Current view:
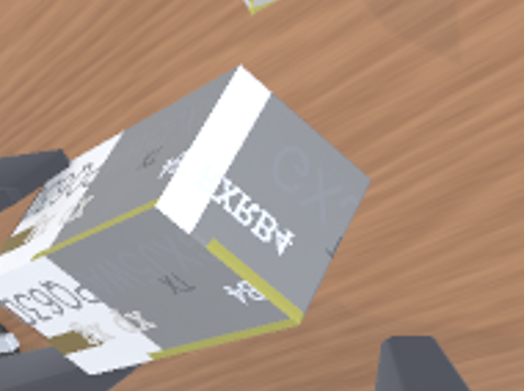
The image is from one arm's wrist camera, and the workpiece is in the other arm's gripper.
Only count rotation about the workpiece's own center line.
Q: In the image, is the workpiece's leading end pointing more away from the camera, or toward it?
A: Toward
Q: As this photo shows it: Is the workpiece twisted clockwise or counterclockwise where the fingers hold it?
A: Counterclockwise
